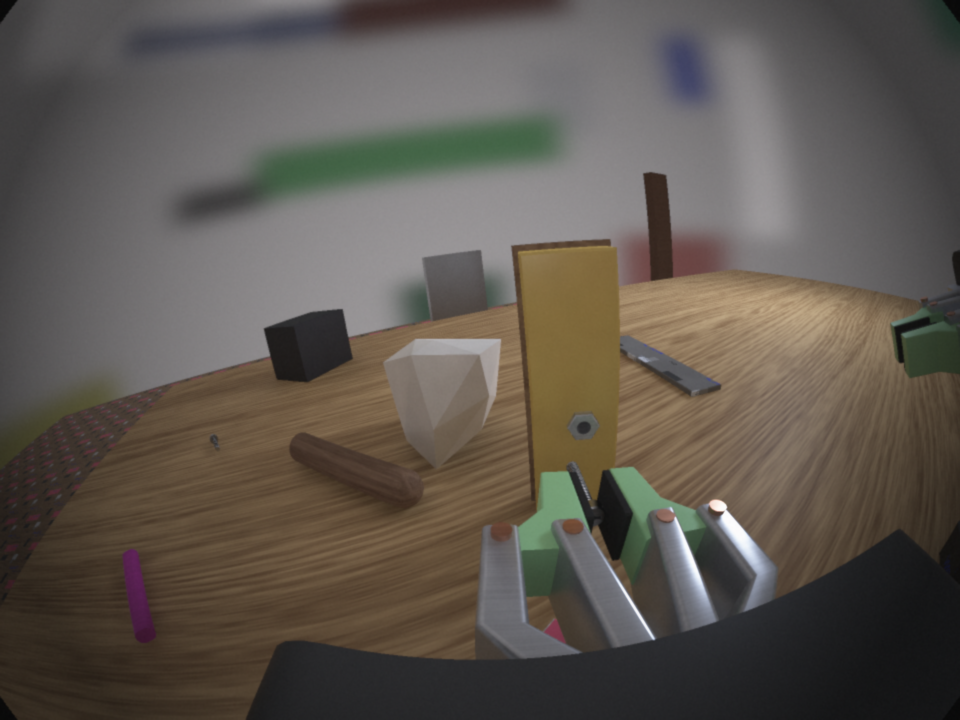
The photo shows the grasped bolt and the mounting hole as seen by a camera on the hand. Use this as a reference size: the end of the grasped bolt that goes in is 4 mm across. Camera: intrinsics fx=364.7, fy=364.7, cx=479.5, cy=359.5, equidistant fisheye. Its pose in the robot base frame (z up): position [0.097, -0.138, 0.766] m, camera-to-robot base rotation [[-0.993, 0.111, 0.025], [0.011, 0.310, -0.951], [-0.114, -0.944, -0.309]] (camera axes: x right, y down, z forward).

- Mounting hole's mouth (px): (583, 427)
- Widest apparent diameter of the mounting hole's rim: 15 px
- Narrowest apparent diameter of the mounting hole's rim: 12 px
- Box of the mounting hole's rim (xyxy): [576, 421, 591, 434]
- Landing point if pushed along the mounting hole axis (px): (568, 449)
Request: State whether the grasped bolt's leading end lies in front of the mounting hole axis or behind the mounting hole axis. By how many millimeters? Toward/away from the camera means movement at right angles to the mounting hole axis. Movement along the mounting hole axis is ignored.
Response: Behind, 7.2 mm
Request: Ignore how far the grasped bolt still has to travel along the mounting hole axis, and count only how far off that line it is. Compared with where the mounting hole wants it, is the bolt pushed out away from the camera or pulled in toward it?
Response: Pushed out
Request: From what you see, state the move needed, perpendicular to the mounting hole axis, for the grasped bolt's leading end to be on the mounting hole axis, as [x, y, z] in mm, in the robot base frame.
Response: [-5.3, 0.7, 8.4]
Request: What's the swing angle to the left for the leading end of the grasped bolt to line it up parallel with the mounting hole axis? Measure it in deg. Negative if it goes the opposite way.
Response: -7
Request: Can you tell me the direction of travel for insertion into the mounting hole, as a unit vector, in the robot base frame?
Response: [-0.13, -0.99, 0.00]
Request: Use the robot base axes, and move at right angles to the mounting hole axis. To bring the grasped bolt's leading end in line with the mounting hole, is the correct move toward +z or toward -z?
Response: +z
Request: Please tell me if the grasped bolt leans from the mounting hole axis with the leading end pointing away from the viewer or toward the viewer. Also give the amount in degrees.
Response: Can't tell exactly from this view: probably between 22° toward and 7° away. I'd look again from closer, or from another side.
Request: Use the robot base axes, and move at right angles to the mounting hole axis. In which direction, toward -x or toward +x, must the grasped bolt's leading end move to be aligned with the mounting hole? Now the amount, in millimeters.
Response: -x, 5.3 mm
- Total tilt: 7°
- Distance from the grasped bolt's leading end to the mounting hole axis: 10.0 mm
